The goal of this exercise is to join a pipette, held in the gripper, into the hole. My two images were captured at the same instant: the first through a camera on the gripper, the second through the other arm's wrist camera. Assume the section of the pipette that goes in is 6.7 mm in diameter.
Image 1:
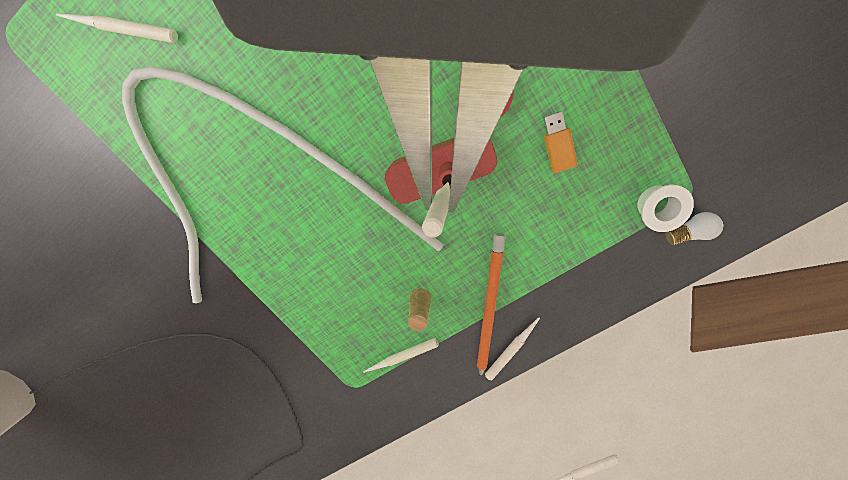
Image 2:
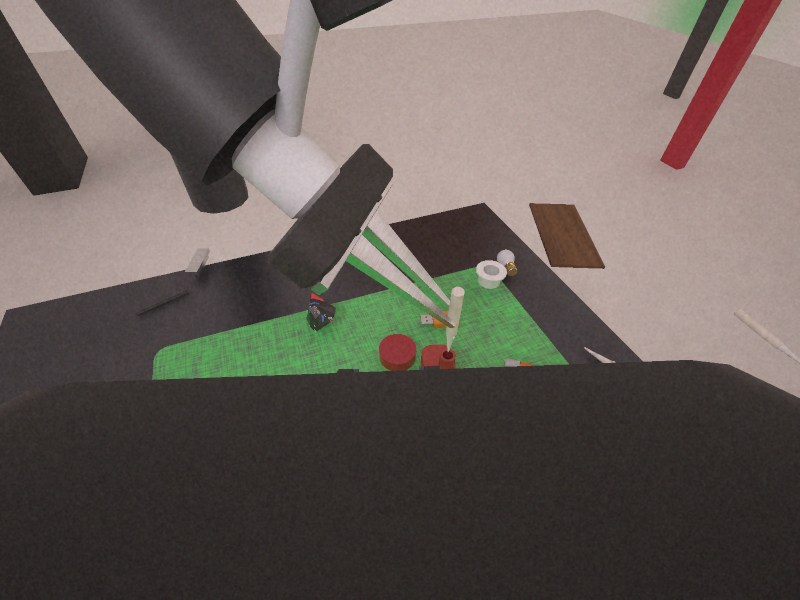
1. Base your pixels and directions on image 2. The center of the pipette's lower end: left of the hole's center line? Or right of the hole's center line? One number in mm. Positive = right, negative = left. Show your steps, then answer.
Leading end at [448, 350], hole at [447, 355]
Gap along the axis ≈ 6.8 mm
Pushed straight in, it lands at [447, 355]
Its miss has a component of 0.4 px left
Scale that way ≈ 1.27 px/mm
Offset = 0.4 / 1.27 = 0.3 mm
So: -0.3
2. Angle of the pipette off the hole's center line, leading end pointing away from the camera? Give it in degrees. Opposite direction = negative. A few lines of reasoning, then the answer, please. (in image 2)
If it were straight, the pipette would be seen about 37° from end-on
It's seen about 31° from end-on
Its rear end leans 37 - 31 = 6° closer to the camera, so its leading end points farther from the camera
So: +6
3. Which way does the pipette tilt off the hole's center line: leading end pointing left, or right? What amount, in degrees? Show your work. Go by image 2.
Leading end at [448, 350]
50 mm back along its center line: [454, 313]
If it were straight, that would be at [455, 307]
The difference has a component of 0.5 px left
At about 1.47 px/mm, that's 0.5 / 1.47 = 0.3 mm
Its rear end leans asin(0.3 / 50) = 0° that way
So: 0°
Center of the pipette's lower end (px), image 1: [447, 183]
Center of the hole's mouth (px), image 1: [449, 181]
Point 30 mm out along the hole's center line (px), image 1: [450, 195]
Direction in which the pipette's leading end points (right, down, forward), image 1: [0.13, -0.37, 0.92]
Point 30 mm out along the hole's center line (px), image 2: [452, 331]
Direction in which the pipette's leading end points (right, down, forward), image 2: [0.01, 0.62, 0.78]
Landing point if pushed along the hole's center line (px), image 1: [447, 180]
